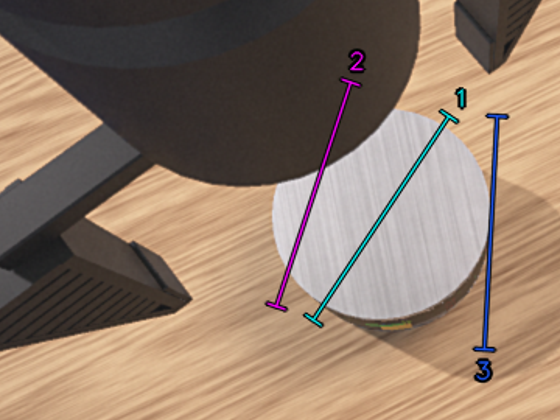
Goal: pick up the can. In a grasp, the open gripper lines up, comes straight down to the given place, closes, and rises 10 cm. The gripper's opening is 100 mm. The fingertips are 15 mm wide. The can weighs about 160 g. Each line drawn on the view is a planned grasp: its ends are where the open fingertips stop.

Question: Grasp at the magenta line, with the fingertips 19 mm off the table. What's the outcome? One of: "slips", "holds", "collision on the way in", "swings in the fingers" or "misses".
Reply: slips
